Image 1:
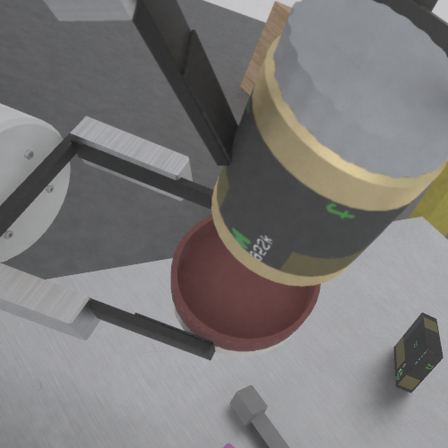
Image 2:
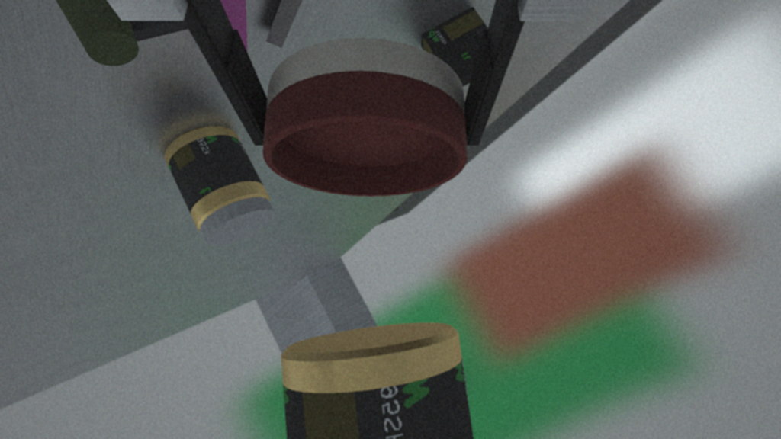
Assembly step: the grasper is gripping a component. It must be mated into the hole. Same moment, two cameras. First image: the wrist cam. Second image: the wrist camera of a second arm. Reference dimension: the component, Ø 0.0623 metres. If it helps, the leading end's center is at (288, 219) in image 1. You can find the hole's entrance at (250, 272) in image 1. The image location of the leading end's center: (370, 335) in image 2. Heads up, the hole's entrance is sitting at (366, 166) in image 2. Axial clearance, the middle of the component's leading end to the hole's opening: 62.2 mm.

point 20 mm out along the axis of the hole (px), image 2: (365, 217)
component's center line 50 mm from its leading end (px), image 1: (340, 141)
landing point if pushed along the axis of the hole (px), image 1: (263, 274)
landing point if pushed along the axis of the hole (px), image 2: (372, 172)
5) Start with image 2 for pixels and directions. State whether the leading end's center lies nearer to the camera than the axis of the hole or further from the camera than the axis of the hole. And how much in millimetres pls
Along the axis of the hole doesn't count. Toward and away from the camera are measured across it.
further, 6.3 mm
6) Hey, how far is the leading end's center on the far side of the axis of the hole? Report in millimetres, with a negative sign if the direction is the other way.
6.3
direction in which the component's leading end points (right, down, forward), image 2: [-0.12, -0.98, 0.16]
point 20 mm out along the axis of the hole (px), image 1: (256, 256)
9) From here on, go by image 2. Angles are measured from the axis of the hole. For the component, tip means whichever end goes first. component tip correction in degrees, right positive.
7.2
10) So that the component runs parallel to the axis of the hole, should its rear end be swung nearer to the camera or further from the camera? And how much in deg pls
nearer, 4.7°
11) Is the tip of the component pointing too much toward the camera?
Yes
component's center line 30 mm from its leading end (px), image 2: (379, 424)
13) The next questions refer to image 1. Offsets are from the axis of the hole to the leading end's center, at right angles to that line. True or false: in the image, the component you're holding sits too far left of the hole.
False
